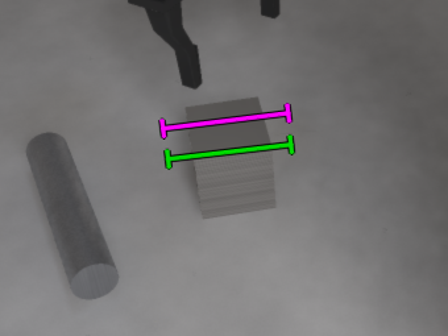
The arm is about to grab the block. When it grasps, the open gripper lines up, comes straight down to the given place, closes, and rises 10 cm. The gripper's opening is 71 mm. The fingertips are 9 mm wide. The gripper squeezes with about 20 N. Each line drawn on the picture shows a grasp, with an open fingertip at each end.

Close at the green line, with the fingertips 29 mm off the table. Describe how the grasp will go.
It's held firmly, and lifts cleanly.
